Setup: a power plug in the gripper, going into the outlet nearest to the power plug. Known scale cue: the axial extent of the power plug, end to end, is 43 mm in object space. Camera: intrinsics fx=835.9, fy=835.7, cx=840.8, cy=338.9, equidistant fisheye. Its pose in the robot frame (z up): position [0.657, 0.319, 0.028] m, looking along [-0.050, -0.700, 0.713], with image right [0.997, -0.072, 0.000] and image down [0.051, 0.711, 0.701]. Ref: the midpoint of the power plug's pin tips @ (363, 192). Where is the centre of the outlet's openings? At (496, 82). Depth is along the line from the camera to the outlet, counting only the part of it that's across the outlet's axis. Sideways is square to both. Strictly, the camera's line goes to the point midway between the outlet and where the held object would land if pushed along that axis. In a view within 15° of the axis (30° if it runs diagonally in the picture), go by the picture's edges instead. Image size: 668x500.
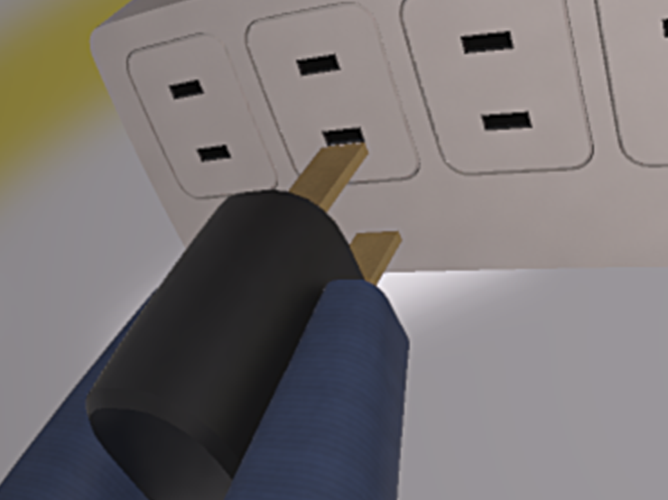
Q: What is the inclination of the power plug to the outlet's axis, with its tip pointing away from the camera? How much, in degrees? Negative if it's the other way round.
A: 0
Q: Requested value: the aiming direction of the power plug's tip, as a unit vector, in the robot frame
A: [-0.07, -1.00, 0.00]
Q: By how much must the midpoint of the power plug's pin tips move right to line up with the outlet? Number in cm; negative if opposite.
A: 0.6
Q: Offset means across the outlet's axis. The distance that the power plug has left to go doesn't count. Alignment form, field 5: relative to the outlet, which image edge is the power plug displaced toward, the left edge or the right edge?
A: Left edge
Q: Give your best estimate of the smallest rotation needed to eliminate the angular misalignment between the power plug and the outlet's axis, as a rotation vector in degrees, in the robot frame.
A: [0, 0, 0]
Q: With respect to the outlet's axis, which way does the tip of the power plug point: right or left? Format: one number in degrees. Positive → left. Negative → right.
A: 0
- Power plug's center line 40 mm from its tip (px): (204, 466)
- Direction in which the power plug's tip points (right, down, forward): [0.00, -0.71, 0.70]
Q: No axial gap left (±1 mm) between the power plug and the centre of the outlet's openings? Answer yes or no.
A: No
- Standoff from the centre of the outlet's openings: 2.6 cm
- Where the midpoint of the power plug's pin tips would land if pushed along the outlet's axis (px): (441, 84)
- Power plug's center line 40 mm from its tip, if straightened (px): (204, 466)
